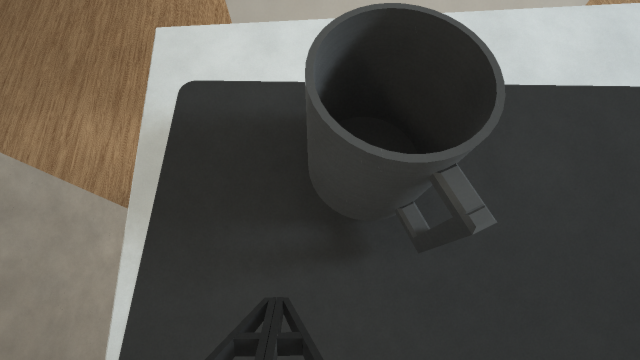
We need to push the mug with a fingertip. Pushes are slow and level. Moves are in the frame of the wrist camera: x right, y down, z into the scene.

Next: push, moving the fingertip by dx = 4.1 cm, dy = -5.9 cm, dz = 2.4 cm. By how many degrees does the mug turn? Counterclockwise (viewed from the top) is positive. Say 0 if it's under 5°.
0
